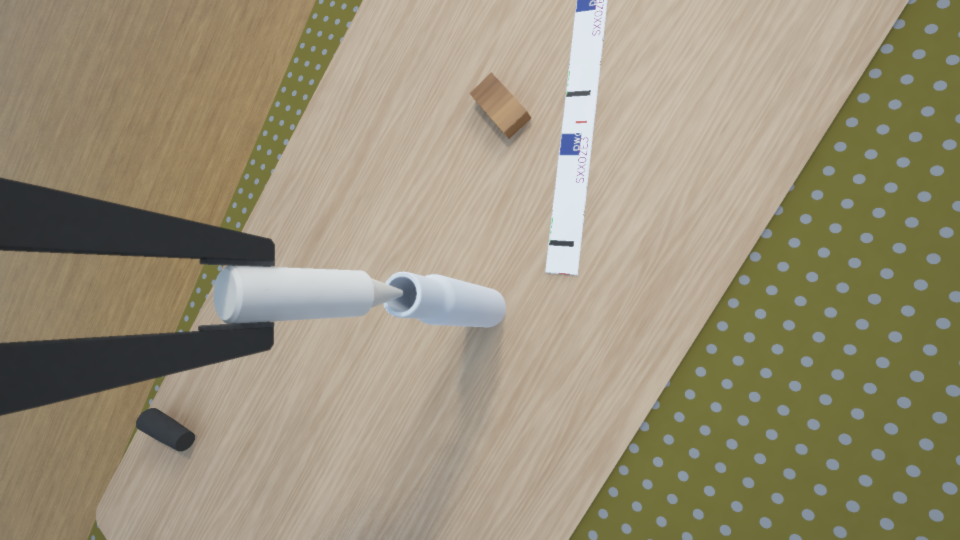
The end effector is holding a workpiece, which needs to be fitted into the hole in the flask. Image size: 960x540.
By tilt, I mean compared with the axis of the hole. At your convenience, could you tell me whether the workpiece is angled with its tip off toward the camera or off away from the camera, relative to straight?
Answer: Toward

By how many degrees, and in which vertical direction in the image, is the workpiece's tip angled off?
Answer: 7.0° up

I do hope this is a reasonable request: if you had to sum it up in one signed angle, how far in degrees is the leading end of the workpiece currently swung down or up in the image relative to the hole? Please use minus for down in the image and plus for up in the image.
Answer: +7.0°
